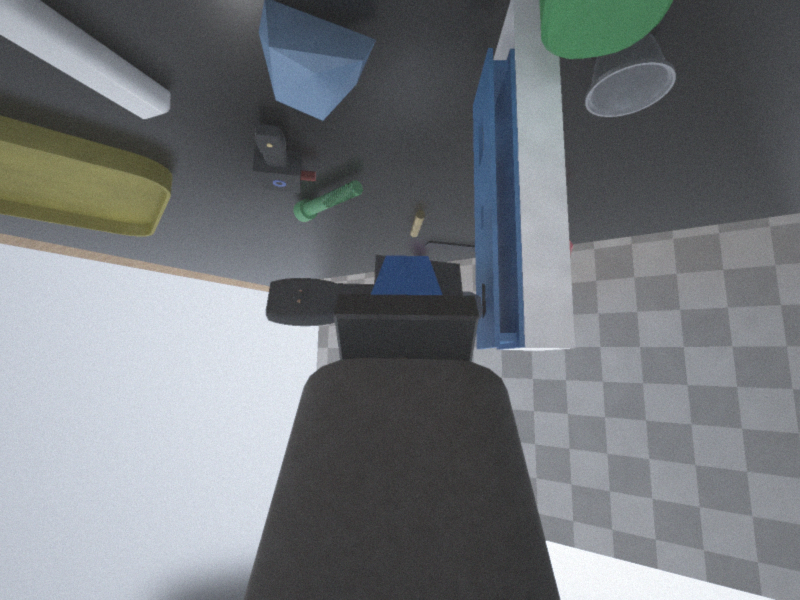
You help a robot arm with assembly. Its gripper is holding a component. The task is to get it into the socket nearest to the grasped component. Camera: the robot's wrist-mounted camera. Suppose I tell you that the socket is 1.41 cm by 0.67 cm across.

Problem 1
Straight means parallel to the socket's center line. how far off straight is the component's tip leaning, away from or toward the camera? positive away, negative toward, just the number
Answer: +6°

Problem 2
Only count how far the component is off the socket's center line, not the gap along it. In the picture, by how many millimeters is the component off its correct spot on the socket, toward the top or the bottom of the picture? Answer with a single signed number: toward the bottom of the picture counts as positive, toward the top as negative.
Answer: +2 mm

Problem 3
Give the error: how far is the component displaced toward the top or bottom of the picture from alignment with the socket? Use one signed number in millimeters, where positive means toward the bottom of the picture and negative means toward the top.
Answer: +2 mm

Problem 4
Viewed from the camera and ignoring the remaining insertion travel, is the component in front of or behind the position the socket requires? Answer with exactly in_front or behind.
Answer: in_front

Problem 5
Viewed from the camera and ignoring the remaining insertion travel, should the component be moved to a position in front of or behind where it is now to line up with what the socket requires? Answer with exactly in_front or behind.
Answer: behind

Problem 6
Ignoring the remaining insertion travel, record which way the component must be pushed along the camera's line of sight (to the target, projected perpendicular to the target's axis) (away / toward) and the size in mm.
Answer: Away, 5 mm
